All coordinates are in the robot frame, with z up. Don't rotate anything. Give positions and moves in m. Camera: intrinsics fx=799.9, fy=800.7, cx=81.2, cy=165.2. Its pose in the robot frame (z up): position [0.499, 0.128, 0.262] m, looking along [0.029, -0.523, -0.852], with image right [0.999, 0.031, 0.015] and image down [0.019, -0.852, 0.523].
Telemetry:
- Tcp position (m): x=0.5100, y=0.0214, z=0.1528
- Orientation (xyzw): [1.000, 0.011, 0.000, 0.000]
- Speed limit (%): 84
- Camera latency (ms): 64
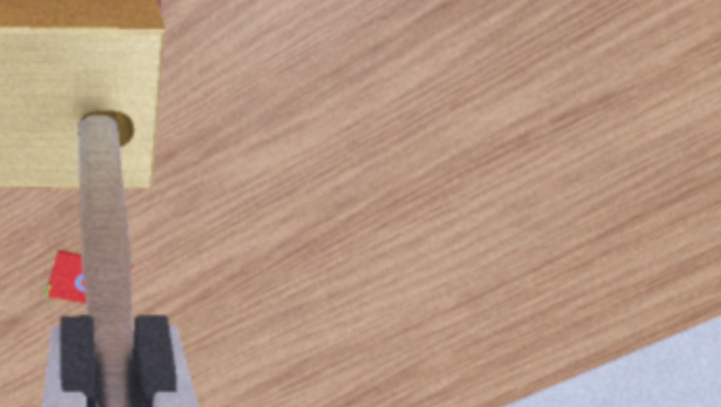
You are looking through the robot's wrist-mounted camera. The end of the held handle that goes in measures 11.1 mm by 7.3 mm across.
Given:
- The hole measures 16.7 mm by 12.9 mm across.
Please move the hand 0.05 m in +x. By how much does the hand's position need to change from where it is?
x=0.0500, y=0.0000, z=0.0000
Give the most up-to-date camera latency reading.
64 ms
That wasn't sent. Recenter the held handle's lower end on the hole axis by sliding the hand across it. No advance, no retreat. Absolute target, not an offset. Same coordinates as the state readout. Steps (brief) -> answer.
Now at x=0.5100, y=0.0214, z=0.1528
Move by x=0.0027, y=-0.0038, z=0.0000
x: 0.5100 + 0.0027 = 0.5127
y: 0.0214 - 0.0038 = 0.0176
z: 0.1528 + 0.0000 = 0.1528
=> x=0.5127, y=0.0176, z=0.1528
